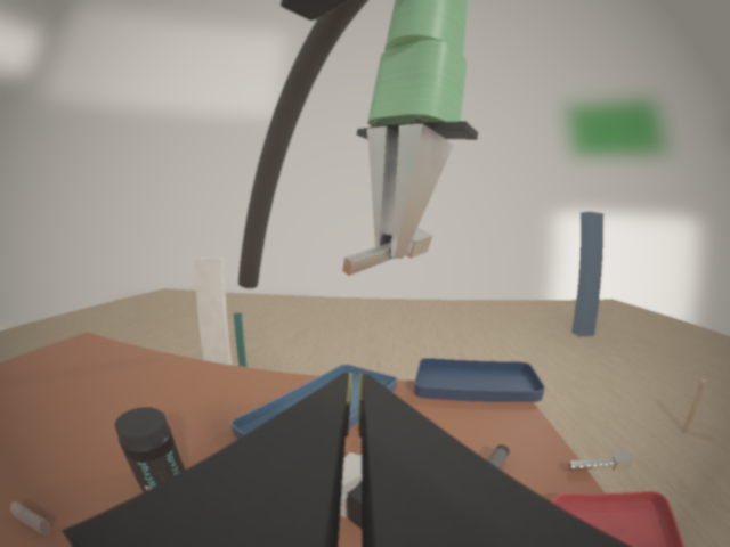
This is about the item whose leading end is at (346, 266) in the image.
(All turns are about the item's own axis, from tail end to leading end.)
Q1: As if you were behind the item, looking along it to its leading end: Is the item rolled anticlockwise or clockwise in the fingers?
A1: anticlockwise

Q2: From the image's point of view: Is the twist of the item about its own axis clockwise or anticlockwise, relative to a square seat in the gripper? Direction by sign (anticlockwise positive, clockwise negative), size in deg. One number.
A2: -16

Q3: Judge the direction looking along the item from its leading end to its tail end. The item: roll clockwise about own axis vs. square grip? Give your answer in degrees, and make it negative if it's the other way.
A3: 16
